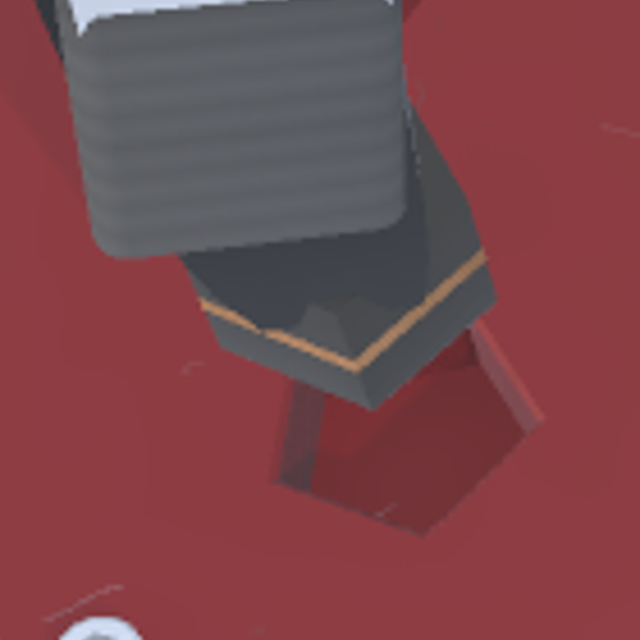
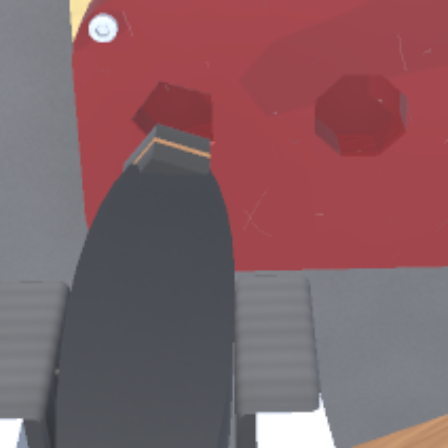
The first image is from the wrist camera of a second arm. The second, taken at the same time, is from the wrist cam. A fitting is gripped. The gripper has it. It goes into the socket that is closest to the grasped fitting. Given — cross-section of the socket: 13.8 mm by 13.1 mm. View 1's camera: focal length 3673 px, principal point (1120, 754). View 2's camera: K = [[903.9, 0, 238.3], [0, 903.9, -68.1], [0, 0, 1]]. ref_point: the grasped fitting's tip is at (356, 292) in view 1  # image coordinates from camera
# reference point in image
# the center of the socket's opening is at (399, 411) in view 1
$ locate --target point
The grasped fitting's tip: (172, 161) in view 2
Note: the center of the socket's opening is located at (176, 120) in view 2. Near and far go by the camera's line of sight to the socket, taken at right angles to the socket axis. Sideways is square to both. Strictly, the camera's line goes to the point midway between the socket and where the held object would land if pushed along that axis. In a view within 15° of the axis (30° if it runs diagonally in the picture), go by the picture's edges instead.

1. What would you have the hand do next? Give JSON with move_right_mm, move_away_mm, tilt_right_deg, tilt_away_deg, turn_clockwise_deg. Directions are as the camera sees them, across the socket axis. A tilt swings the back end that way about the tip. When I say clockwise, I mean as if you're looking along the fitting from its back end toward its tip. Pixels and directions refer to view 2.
{"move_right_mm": 0.0, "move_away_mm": 0.0, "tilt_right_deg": 0, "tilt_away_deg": 0, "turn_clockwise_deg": -3}
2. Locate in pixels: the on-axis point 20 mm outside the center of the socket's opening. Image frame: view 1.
(324, 203)
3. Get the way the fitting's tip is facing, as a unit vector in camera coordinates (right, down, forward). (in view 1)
[0.00, 0.40, 0.91]
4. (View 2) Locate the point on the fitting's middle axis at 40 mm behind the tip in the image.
(149, 367)
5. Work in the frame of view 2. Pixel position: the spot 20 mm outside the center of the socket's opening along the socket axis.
(168, 193)
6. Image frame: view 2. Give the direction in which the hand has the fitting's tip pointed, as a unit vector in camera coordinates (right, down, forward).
[-0.01, -0.32, 0.95]
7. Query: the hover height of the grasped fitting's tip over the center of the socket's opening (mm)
12 mm
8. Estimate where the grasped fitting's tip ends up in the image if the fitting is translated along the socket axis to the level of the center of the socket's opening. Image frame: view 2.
(176, 120)
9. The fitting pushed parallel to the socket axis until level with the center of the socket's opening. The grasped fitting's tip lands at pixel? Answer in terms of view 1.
(400, 411)
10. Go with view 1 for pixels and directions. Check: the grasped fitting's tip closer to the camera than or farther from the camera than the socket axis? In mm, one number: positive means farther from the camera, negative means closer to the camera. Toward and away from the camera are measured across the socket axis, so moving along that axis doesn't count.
0
